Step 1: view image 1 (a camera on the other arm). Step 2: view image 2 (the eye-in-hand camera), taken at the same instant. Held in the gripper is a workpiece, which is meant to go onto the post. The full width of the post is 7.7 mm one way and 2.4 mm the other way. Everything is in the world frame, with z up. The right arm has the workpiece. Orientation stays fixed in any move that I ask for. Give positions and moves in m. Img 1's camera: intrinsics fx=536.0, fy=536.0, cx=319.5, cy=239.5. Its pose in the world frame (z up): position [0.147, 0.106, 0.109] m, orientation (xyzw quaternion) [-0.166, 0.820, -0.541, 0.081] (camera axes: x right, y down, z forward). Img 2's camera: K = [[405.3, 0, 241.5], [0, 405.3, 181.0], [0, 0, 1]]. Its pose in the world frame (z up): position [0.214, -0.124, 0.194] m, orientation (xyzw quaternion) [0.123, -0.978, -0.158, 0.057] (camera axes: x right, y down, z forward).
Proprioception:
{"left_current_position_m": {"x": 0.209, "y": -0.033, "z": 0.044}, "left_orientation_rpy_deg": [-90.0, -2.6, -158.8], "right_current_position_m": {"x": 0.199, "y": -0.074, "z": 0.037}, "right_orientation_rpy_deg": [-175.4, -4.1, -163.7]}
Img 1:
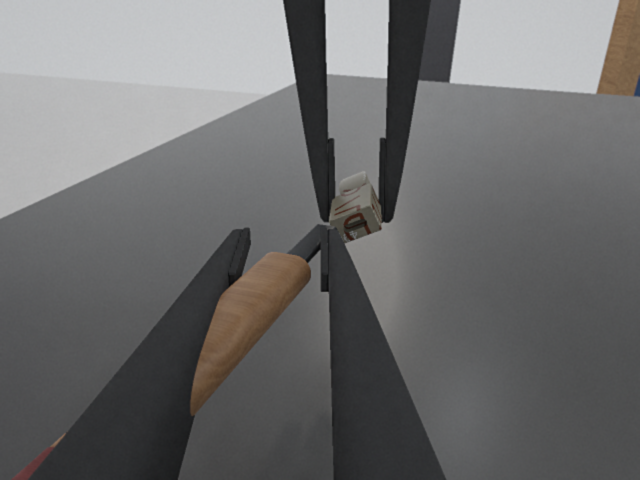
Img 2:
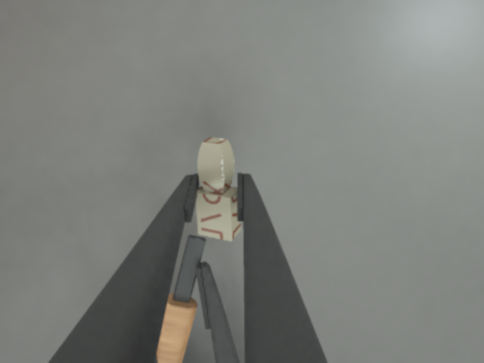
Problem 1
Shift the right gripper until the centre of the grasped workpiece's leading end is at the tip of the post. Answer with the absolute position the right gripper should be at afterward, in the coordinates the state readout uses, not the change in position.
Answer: {"x": 0.207, "y": -0.070, "z": 0.036}
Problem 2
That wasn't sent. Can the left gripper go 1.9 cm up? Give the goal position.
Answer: {"x": 0.209, "y": -0.033, "z": 0.063}
